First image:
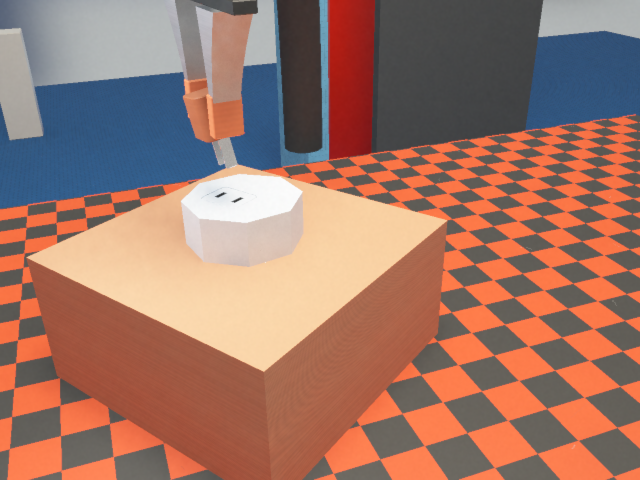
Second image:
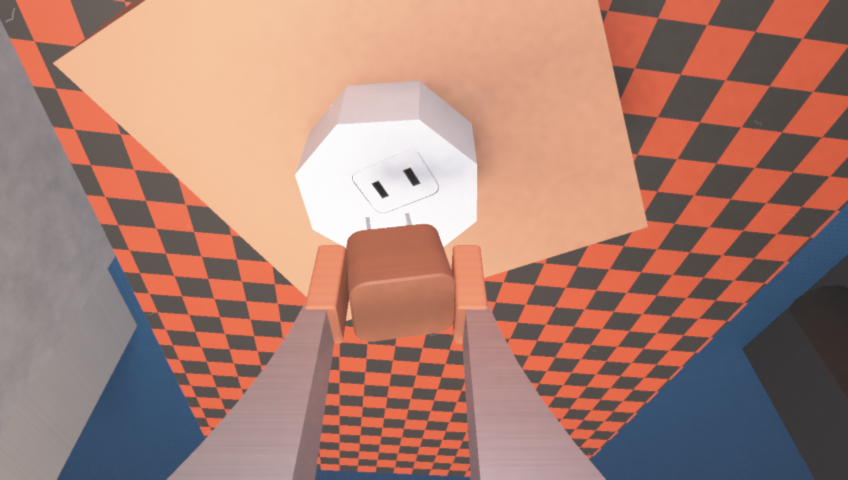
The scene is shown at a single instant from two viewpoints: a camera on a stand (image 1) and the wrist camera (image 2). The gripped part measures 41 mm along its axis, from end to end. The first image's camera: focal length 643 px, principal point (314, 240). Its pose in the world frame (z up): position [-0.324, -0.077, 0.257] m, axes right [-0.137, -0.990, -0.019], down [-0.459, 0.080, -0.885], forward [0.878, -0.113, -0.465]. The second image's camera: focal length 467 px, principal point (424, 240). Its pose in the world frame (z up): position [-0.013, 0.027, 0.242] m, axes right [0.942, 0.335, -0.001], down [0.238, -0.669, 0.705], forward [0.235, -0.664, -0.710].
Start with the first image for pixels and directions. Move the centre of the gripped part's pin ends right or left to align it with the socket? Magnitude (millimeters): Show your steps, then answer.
Tip at (228, 165), socket at (229, 197)
Gap along the axis ≈ 19.8 mm
Pushed straight in, it lands at (231, 198)
Its miss has a component of 1.9 px right
Scale that way ≈ 1.79 px/mm
Offset = 1.9 / 1.79 = 1.1 mm
=> Left, 1.1 mm
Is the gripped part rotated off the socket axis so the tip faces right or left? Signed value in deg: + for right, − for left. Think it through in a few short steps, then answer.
Tip at (228, 165)
30 mm back along its center line: (212, 112)
If it were straight, that would be at (223, 111)
The difference has a component of 11.7 px left
At about 1.92 px/mm, that's 11.7 / 1.92 = 6.1 mm
Its tail end leans asin(6.1 / 30) = 12° that way, so its tip points right
=> +12
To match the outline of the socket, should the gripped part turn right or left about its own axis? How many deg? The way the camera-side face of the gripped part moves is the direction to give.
Right, 27°
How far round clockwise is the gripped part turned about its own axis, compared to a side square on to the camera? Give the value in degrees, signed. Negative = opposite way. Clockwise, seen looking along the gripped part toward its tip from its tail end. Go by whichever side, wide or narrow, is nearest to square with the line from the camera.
-15
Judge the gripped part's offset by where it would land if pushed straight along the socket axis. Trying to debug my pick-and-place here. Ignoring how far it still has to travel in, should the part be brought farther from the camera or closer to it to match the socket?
Farther
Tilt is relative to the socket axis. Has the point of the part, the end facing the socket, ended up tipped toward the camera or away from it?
Toward the camera
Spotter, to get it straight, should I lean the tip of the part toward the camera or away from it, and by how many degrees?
Away from the camera, 6°
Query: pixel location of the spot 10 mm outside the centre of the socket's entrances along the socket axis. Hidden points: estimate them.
(227, 180)
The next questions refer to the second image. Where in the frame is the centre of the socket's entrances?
(395, 183)
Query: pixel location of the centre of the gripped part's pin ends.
(387, 222)
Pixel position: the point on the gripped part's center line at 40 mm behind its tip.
(404, 307)
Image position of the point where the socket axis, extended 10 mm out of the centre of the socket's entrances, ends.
(394, 201)
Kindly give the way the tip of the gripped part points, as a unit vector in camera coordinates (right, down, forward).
[-0.17, -0.57, 0.80]
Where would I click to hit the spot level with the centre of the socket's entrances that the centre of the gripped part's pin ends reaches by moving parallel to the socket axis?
(390, 184)
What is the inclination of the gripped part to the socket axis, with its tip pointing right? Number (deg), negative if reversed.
-9
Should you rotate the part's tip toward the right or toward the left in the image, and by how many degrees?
Toward the right, 9°
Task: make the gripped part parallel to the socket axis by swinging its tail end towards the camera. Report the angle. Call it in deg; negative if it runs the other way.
-10
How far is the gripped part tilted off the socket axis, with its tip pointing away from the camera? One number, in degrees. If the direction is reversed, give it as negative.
+10
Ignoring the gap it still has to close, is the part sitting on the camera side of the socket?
No
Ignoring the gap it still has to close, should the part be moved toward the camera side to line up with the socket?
Yes
